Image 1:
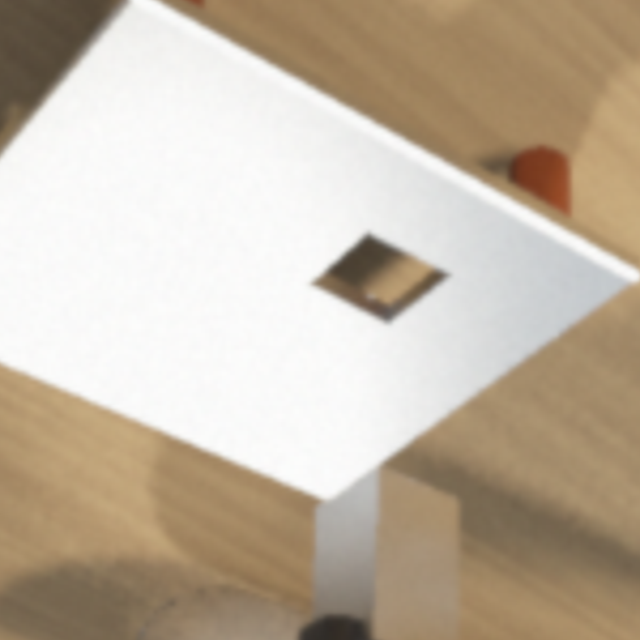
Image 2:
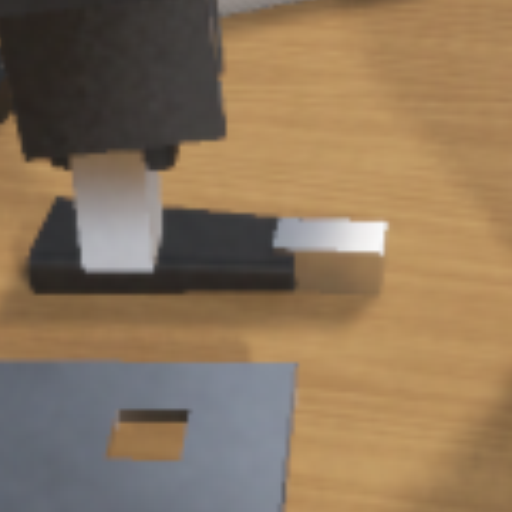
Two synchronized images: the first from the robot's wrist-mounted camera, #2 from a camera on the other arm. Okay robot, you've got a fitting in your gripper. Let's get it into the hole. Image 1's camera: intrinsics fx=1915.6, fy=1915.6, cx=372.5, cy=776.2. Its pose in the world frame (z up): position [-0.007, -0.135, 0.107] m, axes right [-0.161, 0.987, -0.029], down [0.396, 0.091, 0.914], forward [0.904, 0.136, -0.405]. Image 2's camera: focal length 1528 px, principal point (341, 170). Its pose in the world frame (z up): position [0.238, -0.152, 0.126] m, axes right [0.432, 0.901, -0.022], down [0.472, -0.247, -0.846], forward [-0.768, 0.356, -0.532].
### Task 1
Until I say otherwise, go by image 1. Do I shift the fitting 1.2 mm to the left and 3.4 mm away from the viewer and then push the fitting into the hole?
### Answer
Yes. It's already straight, so go ahead.
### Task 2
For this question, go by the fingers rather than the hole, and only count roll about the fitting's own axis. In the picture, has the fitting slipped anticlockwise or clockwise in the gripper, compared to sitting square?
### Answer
clockwise
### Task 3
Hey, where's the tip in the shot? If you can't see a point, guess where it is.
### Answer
(387, 501)
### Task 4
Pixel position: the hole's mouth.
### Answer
(378, 279)
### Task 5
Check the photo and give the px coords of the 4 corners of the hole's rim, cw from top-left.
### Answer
(304, 284), (367, 230), (453, 274), (388, 326)
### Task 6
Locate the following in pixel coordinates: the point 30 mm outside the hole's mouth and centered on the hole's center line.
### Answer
(366, 619)
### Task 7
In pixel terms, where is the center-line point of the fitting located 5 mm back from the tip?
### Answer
(386, 562)
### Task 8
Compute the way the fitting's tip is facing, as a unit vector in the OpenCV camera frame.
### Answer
[0.02, -0.93, 0.38]
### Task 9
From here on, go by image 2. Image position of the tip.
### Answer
(123, 251)
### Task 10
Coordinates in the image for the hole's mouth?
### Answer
(147, 433)
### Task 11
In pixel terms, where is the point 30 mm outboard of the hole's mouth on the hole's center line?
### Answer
(120, 206)
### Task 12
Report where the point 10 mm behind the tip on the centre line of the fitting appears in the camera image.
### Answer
(116, 170)
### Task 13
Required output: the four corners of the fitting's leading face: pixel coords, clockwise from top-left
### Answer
(95, 229), (163, 231), (153, 272), (82, 271)
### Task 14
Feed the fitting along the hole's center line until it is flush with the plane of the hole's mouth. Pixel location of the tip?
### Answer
(143, 412)
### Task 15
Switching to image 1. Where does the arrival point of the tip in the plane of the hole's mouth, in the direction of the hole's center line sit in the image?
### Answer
(394, 252)
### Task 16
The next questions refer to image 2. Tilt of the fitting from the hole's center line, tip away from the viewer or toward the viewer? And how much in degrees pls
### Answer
away, 1°
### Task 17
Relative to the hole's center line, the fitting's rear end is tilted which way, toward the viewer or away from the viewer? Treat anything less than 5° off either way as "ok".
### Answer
ok
